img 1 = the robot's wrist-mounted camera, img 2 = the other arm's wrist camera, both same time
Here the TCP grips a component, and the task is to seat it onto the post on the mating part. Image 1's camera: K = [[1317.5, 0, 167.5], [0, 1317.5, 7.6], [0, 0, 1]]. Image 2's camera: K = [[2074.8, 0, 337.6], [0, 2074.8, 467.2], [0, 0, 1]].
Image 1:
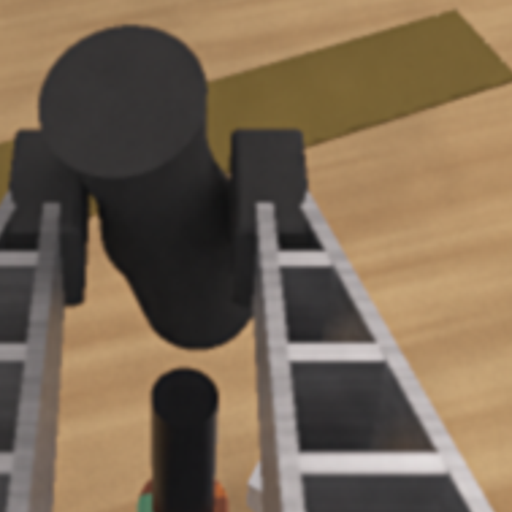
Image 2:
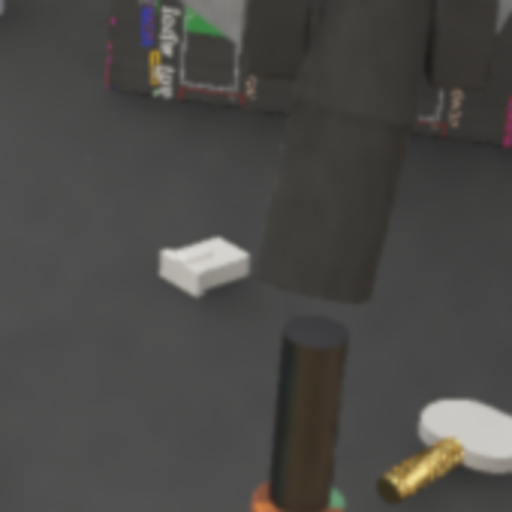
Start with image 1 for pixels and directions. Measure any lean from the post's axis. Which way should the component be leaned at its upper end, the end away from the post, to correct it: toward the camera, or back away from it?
Back away from it

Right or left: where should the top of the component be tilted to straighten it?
right

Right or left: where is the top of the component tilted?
left

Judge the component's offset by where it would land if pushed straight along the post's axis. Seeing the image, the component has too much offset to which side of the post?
The right

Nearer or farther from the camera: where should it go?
nearer
